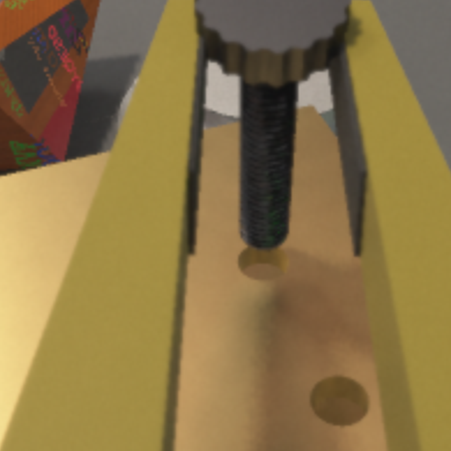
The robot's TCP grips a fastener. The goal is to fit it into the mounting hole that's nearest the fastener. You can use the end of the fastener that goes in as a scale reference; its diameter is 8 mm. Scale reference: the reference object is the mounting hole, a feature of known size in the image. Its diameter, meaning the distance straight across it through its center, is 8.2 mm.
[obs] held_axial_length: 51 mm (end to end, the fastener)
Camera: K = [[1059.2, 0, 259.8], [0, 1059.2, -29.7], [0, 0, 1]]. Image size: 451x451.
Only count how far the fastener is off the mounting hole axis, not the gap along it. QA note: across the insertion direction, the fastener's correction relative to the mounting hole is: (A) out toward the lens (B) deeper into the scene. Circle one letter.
B
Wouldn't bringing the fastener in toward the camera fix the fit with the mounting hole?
No
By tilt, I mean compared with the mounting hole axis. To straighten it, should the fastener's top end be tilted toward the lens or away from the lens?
Away from the lens, 14 degrees.
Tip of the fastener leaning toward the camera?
No
